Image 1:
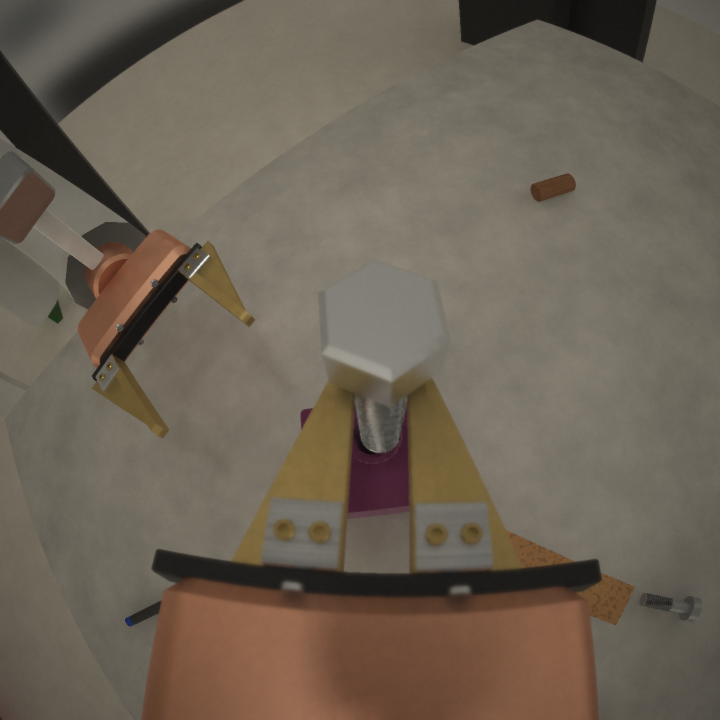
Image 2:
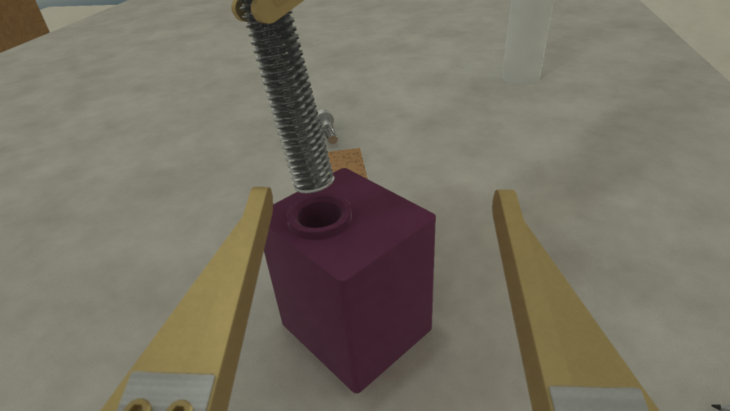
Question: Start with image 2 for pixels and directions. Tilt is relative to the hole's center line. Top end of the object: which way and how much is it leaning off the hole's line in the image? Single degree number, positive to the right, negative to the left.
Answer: -6°

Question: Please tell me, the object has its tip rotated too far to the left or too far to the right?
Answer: Too far to the right.

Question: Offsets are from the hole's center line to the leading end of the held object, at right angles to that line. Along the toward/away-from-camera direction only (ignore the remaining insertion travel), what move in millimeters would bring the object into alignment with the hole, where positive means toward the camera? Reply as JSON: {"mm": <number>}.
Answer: {"mm": 6.6}

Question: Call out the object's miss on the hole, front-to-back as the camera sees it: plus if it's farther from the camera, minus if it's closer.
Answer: +6.6 mm

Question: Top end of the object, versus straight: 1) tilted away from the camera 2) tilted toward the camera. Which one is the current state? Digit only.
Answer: 1
